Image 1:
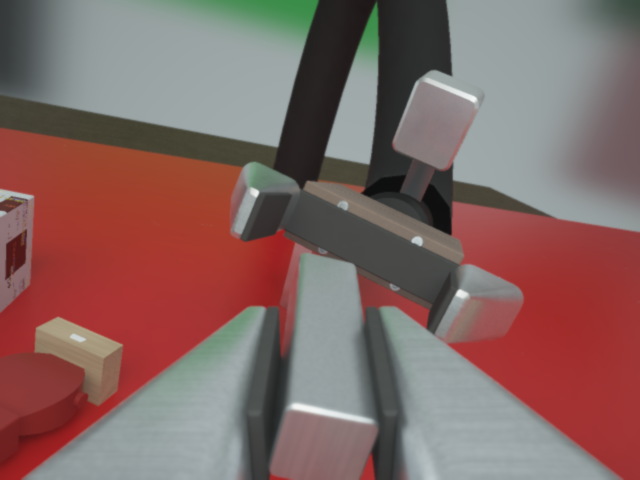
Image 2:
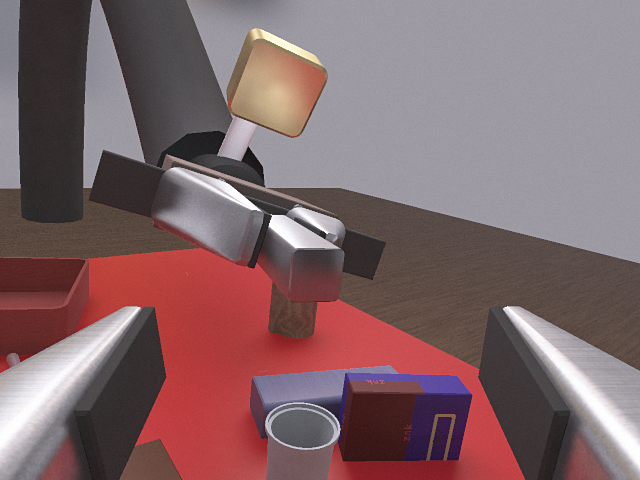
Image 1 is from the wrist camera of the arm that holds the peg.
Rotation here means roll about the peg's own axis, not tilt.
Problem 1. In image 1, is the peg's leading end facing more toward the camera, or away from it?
away
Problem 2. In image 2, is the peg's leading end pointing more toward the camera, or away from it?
toward
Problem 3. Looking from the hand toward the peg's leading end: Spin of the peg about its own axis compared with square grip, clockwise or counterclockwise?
clockwise
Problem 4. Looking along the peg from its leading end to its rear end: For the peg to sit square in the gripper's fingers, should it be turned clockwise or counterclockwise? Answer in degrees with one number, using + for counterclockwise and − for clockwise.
-15
